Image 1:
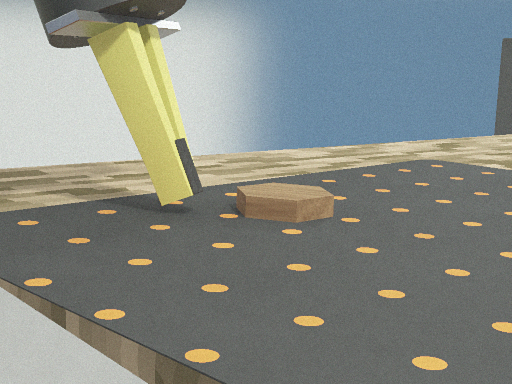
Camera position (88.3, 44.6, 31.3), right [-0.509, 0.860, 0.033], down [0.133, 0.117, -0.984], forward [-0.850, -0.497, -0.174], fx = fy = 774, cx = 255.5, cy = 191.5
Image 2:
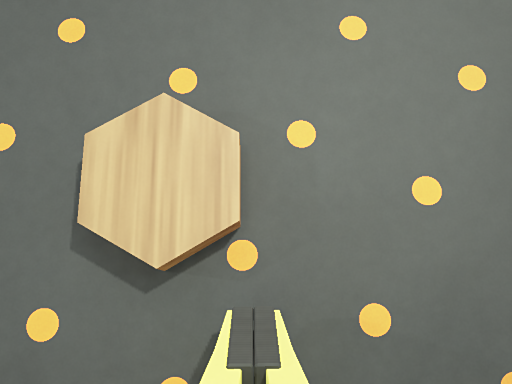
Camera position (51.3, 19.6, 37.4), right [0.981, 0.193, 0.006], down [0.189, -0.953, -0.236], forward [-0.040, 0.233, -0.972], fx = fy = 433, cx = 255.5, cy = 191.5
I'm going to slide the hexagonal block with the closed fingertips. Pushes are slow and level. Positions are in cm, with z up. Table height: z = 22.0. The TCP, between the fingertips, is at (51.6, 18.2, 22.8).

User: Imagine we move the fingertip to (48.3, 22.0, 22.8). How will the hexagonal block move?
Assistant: It slides along with almost no turn.
